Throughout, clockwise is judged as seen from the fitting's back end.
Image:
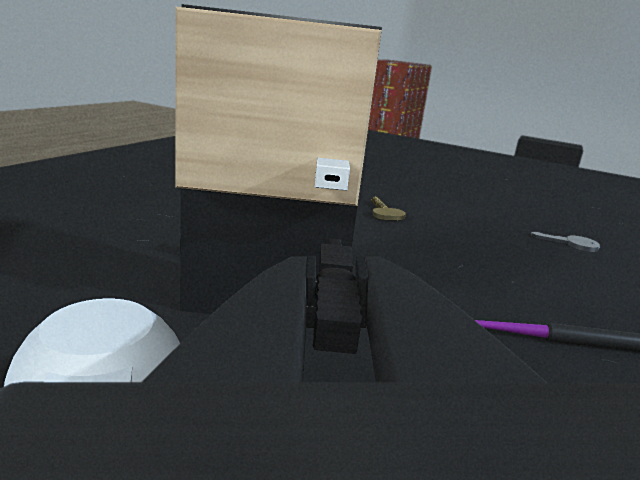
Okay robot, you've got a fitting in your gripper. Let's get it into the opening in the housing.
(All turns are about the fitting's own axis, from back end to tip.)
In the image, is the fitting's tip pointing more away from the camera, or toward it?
away
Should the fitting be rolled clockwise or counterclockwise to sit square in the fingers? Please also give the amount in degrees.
counterclockwise, 5.9°
